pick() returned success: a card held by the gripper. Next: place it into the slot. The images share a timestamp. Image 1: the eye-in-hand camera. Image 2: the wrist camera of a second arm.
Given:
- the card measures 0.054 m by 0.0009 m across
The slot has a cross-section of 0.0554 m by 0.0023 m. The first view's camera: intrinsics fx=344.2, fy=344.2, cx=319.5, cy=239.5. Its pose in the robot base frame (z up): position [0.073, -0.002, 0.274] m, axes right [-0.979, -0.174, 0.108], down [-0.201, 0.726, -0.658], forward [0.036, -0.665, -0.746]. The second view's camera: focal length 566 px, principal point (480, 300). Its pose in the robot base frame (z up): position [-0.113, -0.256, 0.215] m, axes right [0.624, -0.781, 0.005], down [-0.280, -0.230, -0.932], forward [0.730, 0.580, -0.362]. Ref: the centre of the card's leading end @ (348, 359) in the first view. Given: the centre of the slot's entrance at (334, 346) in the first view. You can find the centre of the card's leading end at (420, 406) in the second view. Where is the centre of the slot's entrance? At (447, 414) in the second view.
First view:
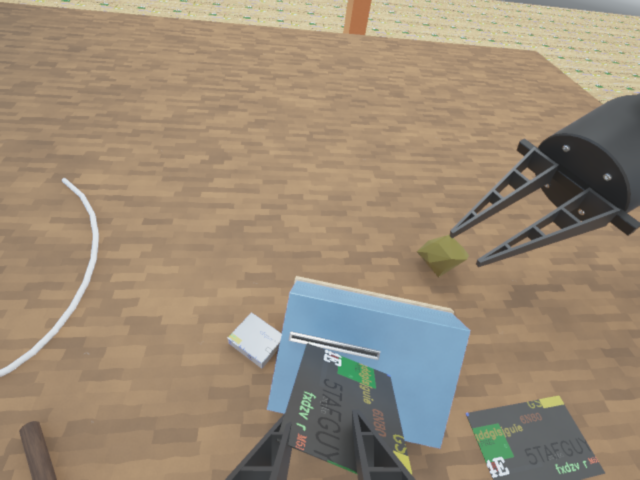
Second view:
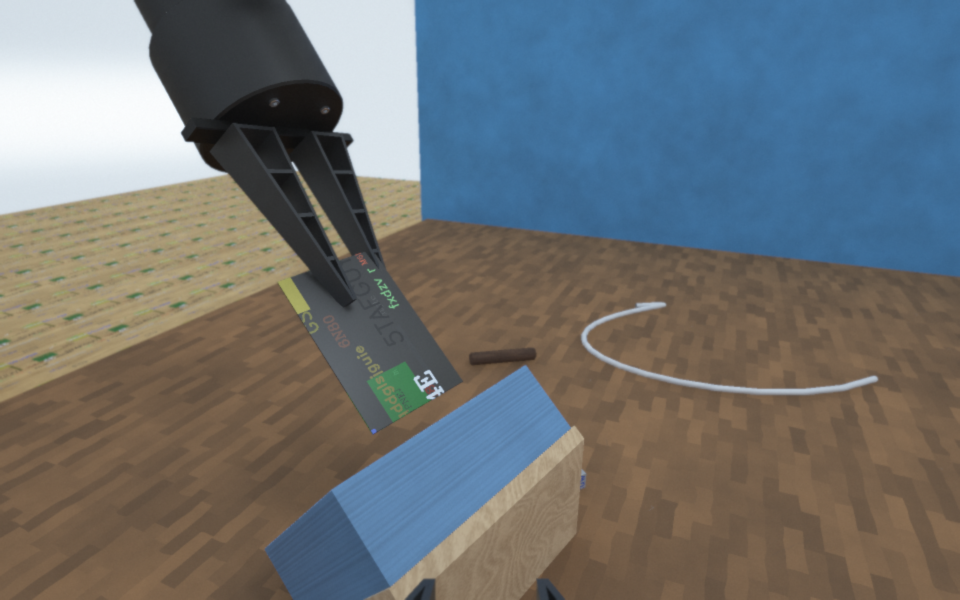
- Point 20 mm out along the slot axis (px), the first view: (333, 360)
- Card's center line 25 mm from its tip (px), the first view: (347, 380)
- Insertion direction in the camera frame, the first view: [0.06, -0.09, 0.99]
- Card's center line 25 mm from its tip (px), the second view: (392, 363)
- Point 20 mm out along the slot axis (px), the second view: (424, 380)
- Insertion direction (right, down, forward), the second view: [0.57, 0.80, -0.19]
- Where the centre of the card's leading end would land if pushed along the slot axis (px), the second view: (432, 424)
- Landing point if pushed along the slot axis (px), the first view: (347, 352)

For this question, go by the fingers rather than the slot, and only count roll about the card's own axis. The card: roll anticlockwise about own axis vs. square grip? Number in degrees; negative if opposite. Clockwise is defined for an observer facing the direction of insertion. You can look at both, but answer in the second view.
-21

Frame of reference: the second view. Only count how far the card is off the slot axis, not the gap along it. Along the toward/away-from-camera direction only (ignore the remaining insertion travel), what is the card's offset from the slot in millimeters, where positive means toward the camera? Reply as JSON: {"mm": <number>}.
{"mm": 4}

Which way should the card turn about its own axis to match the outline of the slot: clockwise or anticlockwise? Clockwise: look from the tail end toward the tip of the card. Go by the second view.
Anticlockwise

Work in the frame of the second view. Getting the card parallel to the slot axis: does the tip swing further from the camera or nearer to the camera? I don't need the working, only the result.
Further

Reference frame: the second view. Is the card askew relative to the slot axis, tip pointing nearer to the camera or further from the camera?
Nearer
